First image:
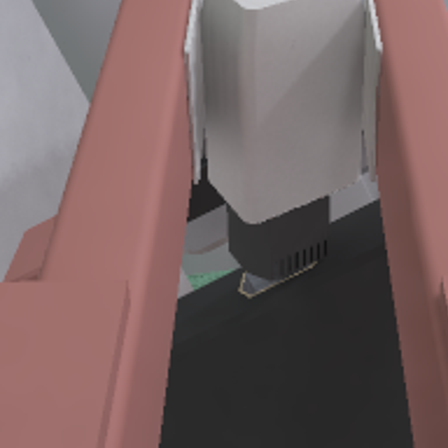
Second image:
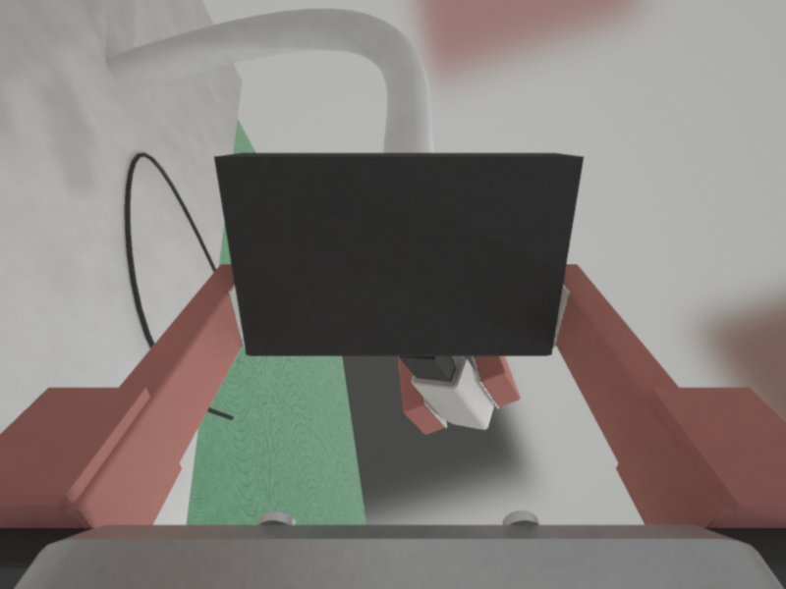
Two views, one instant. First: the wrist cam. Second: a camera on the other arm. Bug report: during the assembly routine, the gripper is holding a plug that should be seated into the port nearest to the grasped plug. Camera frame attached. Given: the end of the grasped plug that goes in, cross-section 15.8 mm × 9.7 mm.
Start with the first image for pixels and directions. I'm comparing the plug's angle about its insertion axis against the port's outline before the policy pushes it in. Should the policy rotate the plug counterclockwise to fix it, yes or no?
No.
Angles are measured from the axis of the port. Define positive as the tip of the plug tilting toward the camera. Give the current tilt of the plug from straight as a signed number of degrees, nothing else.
-27
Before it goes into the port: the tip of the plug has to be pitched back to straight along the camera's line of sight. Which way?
Toward the lens
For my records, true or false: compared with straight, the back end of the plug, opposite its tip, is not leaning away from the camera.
True
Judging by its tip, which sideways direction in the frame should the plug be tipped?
Right
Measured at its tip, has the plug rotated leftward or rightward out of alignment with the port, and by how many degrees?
Leftward, 22°
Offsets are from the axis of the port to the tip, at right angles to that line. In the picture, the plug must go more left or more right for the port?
More left
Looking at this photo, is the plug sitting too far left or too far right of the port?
It's sitting too far right.
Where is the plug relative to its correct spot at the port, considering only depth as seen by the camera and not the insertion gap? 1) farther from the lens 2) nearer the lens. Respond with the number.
2
